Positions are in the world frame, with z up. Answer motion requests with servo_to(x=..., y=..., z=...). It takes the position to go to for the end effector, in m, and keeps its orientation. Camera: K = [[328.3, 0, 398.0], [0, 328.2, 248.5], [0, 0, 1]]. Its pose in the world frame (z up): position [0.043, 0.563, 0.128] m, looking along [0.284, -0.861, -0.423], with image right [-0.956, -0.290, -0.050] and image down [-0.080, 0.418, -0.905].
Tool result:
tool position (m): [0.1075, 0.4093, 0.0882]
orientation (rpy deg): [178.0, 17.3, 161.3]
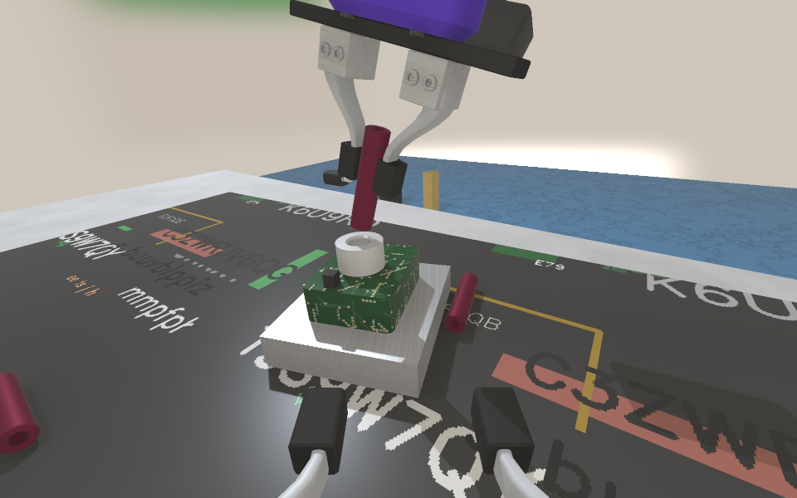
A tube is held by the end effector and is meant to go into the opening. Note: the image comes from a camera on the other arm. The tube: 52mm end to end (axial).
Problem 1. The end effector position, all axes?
[0.1075, 0.4093, 0.0882]
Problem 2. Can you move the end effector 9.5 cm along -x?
servo_to(x=0.0125, y=0.4093, z=0.0882)
